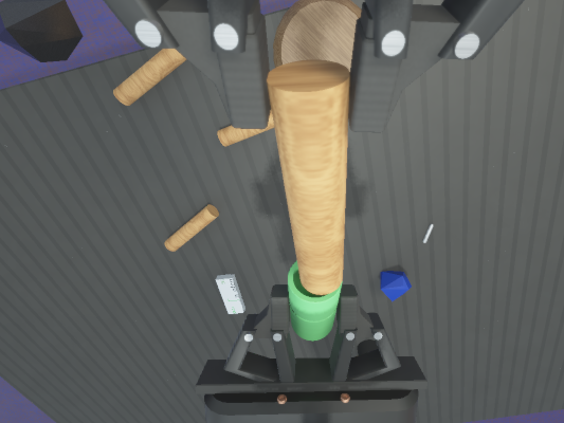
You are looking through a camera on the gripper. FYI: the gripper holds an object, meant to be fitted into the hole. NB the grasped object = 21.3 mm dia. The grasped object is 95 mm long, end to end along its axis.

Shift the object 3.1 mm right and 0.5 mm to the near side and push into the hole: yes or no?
No. That move goes the wrong way. Tilt the object's tail end 5 degrees right, pivoting on its leading end. Shift the object 3.1 mm left and 0.5 mm to the near side. Then push it straight in.
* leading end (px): [321, 275]
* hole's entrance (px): [315, 277]
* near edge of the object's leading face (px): [319, 294]
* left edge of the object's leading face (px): [300, 274]
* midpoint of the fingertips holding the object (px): [309, 115]
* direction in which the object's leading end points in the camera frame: [0.05, 0.68, 0.73]
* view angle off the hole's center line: 30 degrees
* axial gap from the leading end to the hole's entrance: 1.4 mm
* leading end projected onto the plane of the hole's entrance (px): [321, 276]
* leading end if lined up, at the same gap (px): [315, 275]
